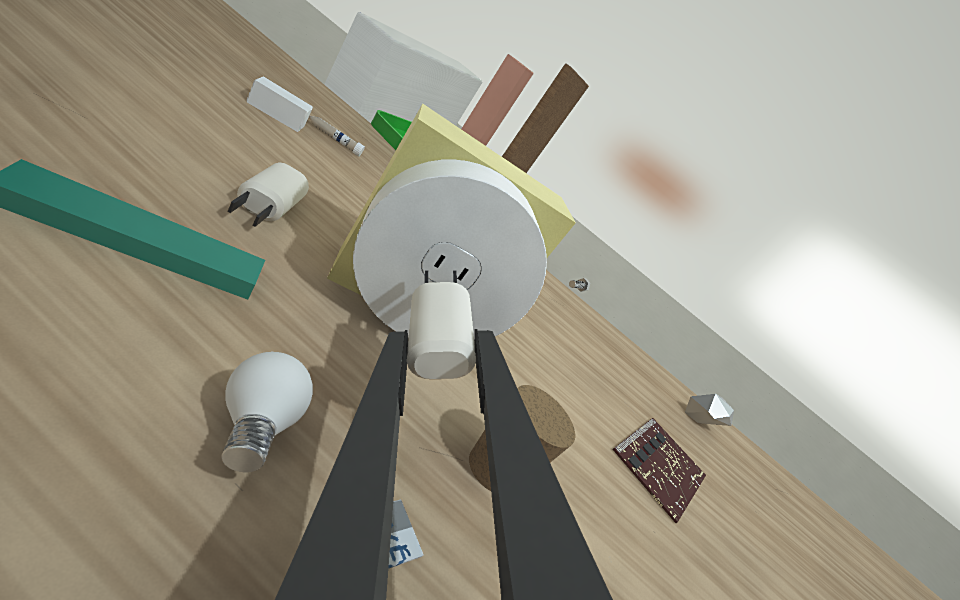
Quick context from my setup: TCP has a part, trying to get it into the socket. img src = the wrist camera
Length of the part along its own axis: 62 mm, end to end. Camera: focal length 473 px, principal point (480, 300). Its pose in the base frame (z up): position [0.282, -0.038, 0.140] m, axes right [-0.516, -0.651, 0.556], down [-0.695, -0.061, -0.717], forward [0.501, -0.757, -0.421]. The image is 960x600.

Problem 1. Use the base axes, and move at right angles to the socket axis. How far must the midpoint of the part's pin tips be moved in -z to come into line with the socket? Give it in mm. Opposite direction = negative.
-4
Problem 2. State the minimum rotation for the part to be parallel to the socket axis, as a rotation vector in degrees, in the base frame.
[0, 0, -2]
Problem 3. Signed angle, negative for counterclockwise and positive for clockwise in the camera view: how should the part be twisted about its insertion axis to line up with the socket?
32°
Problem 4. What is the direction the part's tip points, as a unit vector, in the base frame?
[0.83, -0.55, 0.00]
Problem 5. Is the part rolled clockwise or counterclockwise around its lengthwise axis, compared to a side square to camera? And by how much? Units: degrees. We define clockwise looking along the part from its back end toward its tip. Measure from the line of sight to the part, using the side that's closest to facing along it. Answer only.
0 degrees
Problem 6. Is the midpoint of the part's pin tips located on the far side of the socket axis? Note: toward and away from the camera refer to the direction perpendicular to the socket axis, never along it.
Yes
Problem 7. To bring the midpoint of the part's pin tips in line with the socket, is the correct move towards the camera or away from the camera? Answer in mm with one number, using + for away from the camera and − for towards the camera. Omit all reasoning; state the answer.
-2
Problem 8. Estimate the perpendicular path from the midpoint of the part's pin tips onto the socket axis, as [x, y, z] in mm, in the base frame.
[-1.9, -2.7, 3.9]
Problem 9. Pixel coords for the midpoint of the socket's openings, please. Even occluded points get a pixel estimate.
(451, 267)
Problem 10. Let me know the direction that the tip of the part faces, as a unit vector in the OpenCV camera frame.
[-0.07, -0.54, 0.84]
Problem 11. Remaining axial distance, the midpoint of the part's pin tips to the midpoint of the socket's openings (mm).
5 mm
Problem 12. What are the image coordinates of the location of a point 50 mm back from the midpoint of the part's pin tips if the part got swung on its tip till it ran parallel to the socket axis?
(437, 342)
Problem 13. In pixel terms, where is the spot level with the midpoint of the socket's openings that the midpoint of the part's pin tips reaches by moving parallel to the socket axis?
(441, 270)
